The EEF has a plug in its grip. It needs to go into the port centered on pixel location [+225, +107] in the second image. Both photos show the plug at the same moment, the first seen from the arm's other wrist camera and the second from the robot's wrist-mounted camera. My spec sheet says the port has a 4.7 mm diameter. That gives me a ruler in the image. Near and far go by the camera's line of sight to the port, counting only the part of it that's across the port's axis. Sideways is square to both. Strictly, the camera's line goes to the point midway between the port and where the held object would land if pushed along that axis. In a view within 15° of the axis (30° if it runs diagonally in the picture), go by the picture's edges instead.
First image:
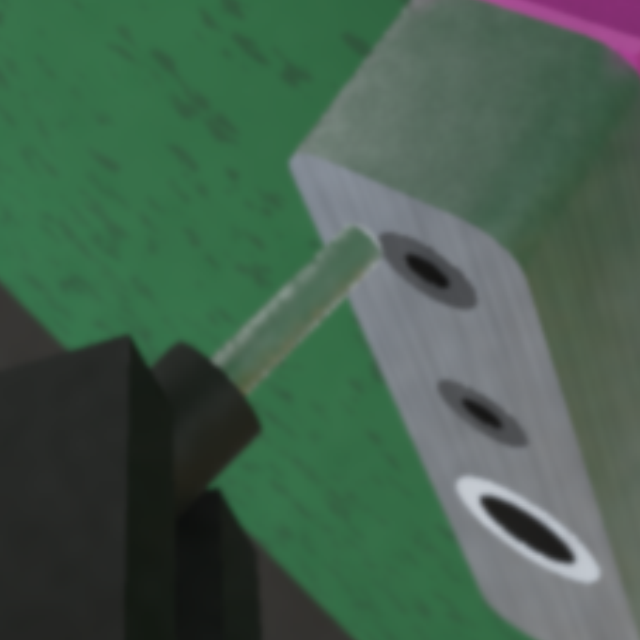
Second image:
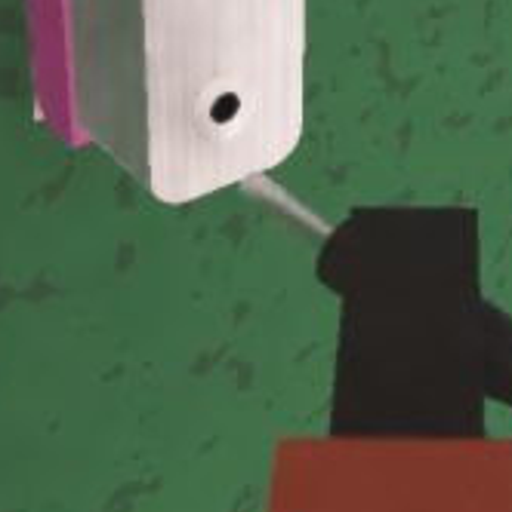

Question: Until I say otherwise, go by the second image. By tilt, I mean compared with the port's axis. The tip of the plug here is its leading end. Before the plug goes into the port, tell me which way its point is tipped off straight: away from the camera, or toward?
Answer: Toward
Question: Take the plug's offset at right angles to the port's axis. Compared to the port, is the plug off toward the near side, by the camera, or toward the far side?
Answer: Toward the far side, 8.0 mm.
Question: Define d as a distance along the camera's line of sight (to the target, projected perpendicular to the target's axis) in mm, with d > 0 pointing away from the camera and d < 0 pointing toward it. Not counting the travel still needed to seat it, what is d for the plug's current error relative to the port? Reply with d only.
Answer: 8.0
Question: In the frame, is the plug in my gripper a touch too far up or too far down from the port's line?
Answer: down
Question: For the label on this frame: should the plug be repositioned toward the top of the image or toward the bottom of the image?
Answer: Top
